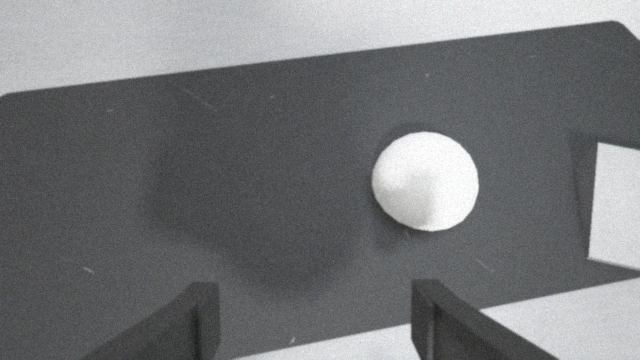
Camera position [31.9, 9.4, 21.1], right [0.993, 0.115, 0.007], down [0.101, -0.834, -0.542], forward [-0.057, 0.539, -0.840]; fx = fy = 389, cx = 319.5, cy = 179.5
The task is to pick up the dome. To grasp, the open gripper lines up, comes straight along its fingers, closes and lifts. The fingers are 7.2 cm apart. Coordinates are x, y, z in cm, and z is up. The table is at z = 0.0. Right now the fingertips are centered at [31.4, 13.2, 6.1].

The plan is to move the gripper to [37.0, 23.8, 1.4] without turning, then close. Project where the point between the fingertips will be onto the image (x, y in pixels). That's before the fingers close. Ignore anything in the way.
[426, 167]

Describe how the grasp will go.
It's held firmly, and lifts cleanly.

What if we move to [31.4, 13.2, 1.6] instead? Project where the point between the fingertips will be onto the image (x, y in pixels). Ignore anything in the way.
[315, 335]

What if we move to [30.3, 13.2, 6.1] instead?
[286, 306]
